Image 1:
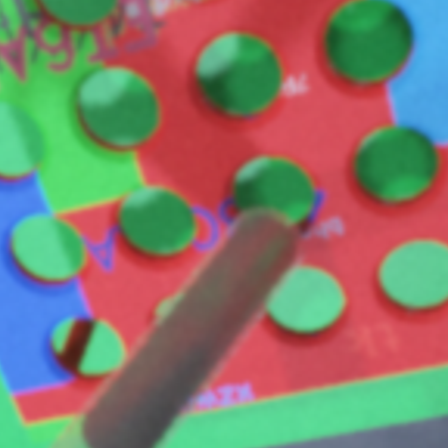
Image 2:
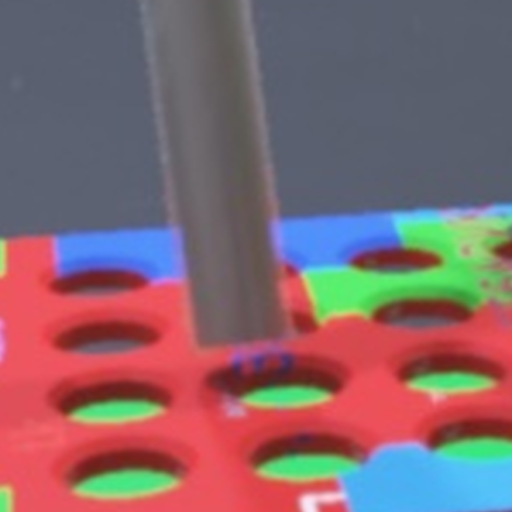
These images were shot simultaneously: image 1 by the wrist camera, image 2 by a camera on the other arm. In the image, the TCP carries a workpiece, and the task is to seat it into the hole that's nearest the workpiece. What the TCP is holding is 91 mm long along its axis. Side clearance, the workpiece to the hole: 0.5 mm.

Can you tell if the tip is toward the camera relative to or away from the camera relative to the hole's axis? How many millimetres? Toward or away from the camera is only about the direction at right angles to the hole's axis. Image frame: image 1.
Away, 5 mm
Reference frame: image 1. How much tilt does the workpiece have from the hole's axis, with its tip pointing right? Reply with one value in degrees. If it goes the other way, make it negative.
18
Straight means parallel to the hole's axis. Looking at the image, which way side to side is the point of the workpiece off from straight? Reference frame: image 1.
Right
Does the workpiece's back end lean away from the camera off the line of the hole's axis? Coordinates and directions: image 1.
Yes
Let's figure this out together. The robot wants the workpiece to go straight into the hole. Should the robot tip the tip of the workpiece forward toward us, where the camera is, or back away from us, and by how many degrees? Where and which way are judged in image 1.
Back away from us, 12 degrees.
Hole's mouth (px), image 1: [272, 200]
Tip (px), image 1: [271, 238]
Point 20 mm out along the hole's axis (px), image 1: [259, 259]
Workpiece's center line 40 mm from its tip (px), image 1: [149, 395]
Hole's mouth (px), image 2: [285, 378]
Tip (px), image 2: [242, 350]
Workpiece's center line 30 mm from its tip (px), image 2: [206, 89]
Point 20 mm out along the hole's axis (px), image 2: [278, 213]
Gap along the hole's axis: 3 mm
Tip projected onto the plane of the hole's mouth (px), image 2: [243, 378]
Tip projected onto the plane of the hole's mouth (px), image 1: [273, 228]
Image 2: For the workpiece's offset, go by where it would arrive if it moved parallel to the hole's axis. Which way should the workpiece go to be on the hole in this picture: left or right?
right
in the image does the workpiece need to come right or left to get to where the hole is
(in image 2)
right
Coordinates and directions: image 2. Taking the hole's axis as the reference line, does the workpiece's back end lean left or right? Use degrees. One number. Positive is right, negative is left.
-5
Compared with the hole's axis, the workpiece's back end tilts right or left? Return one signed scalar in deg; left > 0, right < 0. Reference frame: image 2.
5
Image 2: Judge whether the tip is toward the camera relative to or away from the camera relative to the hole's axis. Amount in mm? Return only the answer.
Away, 1 mm
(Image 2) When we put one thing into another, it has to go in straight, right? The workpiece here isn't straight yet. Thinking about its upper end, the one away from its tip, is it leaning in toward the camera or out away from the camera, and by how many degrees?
Out away from the camera, 21 degrees.
